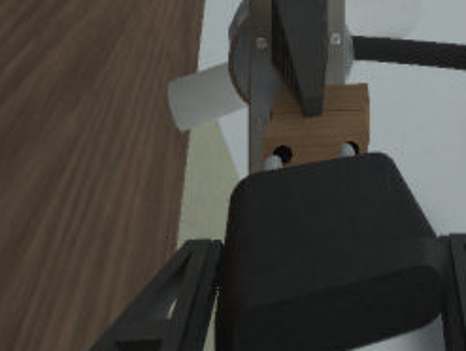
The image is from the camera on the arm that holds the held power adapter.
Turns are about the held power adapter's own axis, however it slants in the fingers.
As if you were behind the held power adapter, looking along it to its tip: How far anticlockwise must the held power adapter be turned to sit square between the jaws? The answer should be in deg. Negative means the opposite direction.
-5

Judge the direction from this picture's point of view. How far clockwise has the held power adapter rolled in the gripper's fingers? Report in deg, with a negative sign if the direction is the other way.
-5

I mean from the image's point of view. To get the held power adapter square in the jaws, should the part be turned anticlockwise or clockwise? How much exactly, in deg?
5° clockwise

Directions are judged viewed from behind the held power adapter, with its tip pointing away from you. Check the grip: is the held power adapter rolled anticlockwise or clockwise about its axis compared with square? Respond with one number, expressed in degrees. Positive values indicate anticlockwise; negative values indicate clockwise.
5
